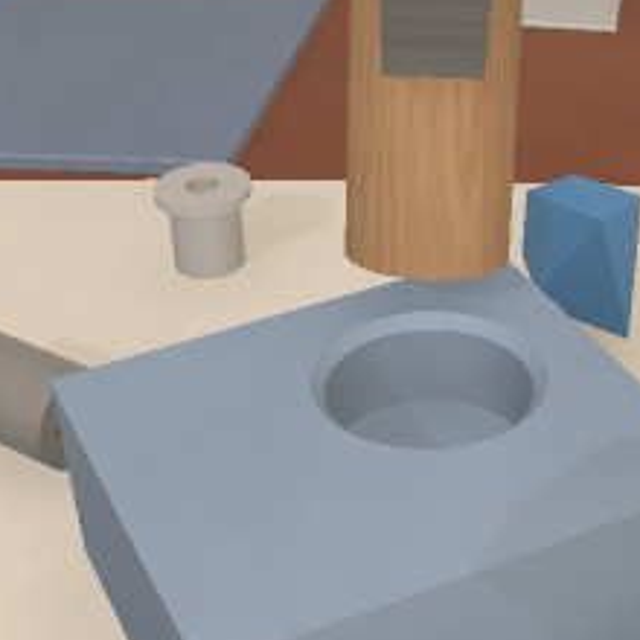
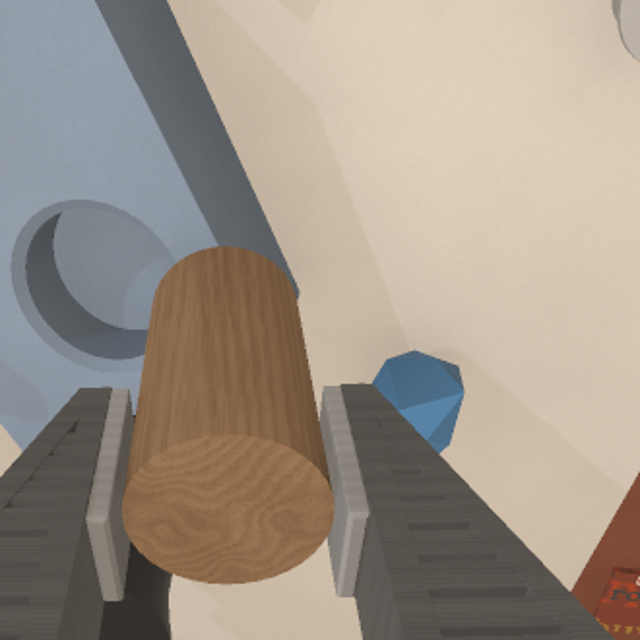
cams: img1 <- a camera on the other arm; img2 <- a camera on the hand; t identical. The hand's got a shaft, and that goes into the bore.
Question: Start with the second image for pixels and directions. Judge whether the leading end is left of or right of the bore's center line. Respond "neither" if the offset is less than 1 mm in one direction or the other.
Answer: Right

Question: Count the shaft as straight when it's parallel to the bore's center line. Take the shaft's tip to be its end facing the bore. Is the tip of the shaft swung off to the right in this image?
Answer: No.

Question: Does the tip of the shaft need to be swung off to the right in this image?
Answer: Yes.

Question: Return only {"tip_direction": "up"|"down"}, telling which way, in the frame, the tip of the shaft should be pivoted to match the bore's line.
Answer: {"tip_direction": "down"}

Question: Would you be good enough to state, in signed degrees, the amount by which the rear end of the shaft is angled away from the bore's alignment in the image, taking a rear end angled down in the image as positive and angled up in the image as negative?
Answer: +2.9°
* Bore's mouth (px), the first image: [428, 376]
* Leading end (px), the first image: [427, 253]
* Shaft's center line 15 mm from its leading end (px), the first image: [430, 160]
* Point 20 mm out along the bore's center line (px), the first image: [426, 256]
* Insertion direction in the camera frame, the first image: [0.02, 0.81, 0.59]
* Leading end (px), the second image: [225, 316]
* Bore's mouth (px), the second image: [97, 293]
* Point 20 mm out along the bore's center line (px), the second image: [54, 343]
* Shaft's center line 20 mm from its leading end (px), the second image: [226, 381]
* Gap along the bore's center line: 5.4 mm
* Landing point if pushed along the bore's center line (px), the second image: [231, 303]
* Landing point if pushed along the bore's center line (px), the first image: [427, 282]

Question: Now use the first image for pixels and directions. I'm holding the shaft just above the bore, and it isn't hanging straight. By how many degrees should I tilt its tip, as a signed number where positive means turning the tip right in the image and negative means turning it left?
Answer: 3.1°

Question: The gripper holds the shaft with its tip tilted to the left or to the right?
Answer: The tip is tilted to the left.
